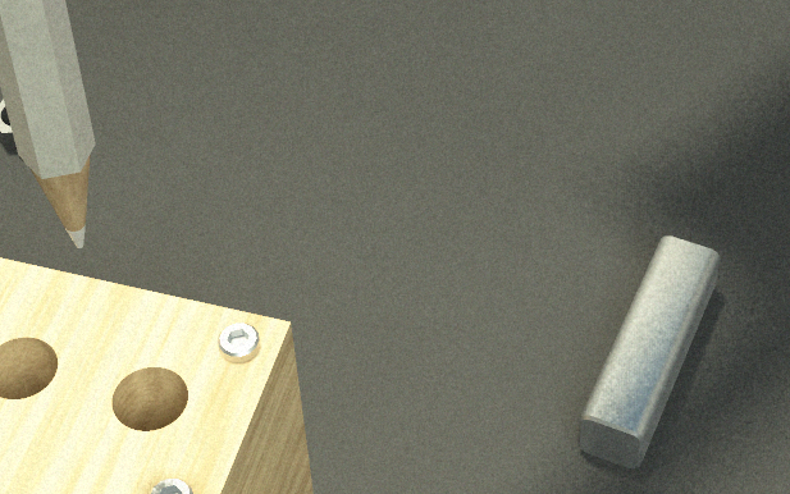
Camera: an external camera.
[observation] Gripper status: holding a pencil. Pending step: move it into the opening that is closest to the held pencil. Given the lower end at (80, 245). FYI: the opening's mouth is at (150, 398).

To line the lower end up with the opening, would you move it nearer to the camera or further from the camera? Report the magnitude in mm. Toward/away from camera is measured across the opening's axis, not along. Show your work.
Lower end at (80, 245), opening at (150, 398)
Gap along the axis ≈ 35.9 mm
Pushed straight in, it lands at (125, 416)
Its miss has a component of 11.0 px nearer to the camera
Scale that way ≈ 6.25 px/mm
Offset = 11.0 / 6.25 = 1.8 mm
Final answer: further, 1.8 mm
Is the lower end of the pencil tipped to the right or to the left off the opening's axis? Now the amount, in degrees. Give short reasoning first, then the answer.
Lower end at (80, 245)
30 mm back along its center line: (38, 69)
If it were straight, that would be at (31, 63)
The difference has a component of 5.3 px to the right
At about 9.88 px/mm, that's 5.3 / 9.88 = 0.5 mm
Its top leans asin(0.5 / 30) = 1° that way, so its lower end points to the left
Final answer: left, 1°
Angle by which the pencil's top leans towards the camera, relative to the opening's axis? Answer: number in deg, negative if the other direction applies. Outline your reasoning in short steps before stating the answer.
If it were straight, the pencil would be seen about 40° from end-on
It's seen about 38° from end-on
Its top leans 40 - 38 = 2° nearer to the camera, so its lower end points further from the camera
Final answer: 2
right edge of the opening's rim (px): (187, 388)
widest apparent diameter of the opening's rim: 78 px
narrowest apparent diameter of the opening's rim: 62 px
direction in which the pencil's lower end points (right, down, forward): [0.00, 0.65, 0.76]
